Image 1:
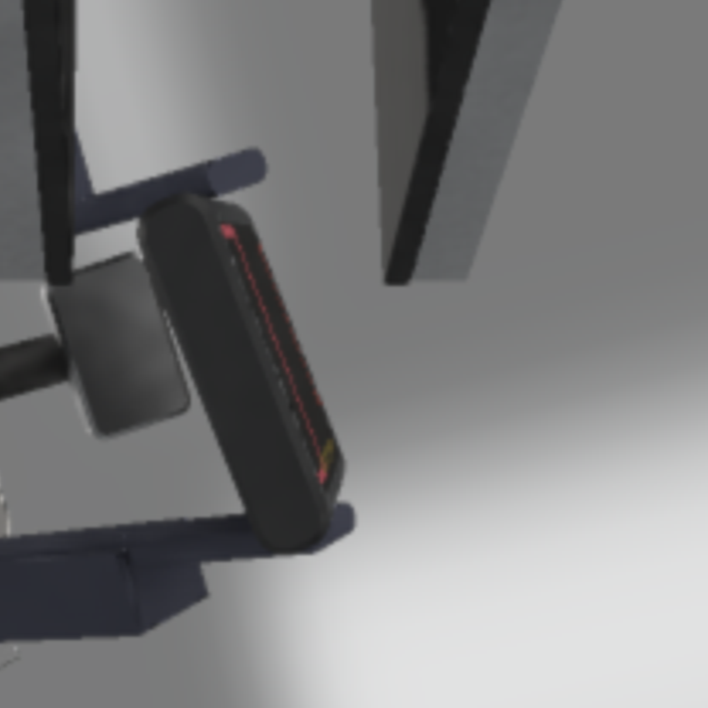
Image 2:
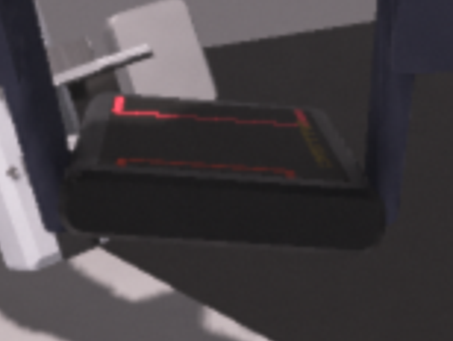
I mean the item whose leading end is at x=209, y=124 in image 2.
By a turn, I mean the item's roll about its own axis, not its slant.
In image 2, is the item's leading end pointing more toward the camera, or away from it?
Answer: away

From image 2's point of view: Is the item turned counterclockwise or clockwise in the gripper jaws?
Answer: clockwise

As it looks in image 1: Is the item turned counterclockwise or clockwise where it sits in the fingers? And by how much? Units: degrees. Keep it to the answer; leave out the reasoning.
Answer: counterclockwise, 7.1°
